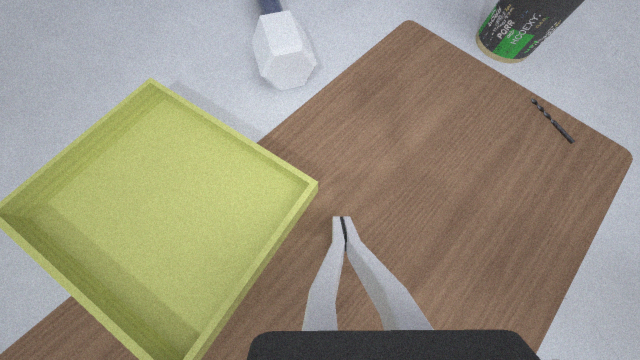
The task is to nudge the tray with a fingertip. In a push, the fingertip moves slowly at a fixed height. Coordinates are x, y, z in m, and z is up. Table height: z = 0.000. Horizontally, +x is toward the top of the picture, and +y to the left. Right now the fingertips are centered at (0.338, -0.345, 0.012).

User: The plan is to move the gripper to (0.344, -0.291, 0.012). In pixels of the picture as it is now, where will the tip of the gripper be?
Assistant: (258, 216)

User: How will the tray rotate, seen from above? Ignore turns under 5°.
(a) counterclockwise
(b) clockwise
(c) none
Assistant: c

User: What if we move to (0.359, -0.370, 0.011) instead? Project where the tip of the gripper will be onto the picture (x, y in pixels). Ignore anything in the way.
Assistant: (375, 195)
